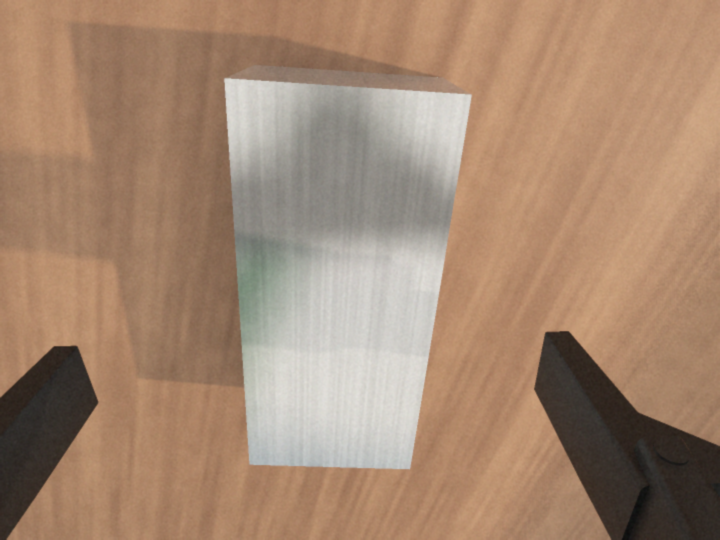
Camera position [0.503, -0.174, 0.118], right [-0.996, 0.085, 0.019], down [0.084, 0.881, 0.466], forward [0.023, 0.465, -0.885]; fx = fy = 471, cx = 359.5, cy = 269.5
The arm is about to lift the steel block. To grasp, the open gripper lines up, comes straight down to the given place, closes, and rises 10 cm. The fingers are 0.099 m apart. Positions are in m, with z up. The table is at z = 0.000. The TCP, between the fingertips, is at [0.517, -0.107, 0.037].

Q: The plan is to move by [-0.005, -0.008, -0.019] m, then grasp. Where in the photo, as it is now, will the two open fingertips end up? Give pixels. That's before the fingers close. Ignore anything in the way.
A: [134, 297] and [532, 286]

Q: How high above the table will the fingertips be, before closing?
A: 0.017 m

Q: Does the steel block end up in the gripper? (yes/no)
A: yes

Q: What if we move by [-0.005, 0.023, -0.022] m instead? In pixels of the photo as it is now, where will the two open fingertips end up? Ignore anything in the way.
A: [173, 385] and [521, 375]
